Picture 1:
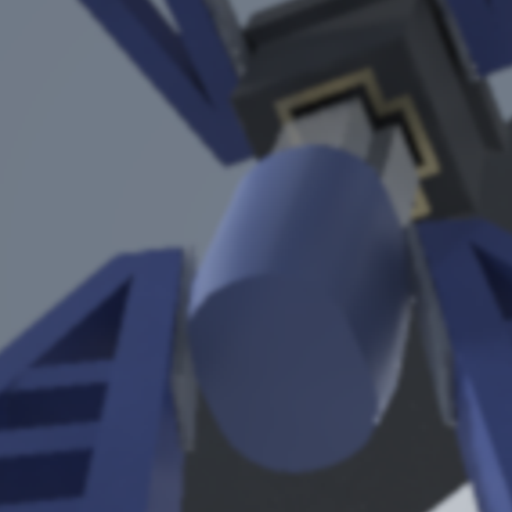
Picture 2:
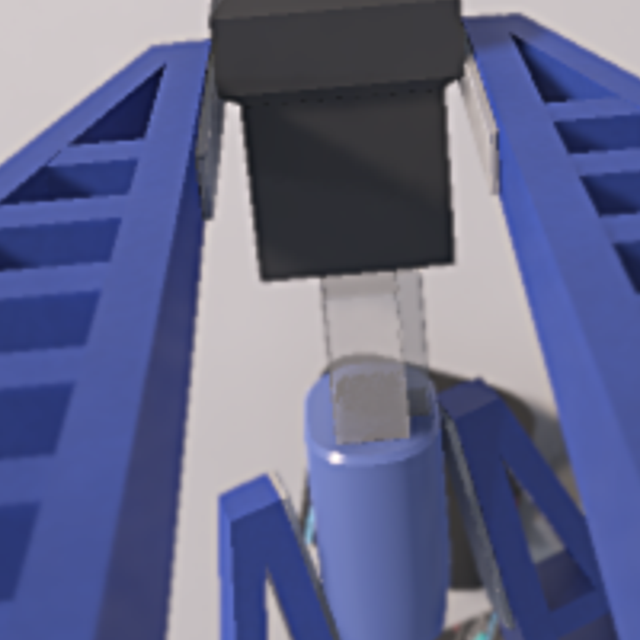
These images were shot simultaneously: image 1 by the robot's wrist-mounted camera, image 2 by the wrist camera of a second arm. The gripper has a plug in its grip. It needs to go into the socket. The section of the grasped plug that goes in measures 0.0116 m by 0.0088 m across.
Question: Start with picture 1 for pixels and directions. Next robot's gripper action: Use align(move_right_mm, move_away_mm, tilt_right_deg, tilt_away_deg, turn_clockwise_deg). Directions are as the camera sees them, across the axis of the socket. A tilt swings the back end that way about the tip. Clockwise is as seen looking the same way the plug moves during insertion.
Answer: align(0.0, 0.0, 0, 0, 0)
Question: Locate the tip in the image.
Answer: (348, 171)
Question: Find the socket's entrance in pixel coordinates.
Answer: (352, 157)
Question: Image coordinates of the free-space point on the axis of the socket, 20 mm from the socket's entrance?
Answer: (322, 250)
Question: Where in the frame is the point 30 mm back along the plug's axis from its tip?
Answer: (298, 326)
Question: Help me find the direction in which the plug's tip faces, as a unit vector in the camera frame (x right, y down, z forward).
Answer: [0.12, -0.41, 0.90]
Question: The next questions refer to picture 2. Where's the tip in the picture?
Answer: (357, 262)
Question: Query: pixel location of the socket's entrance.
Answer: (354, 230)
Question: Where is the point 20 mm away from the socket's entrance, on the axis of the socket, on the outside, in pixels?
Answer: (371, 422)
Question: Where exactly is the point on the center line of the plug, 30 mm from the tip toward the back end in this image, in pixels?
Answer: (382, 540)
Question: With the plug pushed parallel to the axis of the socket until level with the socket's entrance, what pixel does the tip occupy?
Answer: (354, 230)
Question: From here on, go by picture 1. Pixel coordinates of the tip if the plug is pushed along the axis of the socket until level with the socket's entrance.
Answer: (352, 158)
